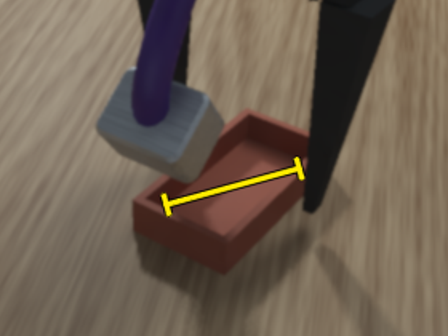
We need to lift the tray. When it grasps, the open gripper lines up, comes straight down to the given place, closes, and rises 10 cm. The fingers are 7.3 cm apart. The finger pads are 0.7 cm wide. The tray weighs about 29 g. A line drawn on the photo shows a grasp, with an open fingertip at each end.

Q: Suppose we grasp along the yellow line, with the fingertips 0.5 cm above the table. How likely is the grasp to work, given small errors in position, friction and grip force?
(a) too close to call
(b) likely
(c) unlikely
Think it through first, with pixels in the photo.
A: Open fingertips: (166, 204) and (299, 168)
Way in: a finger hits the tray at (155, 181).
Answer: c
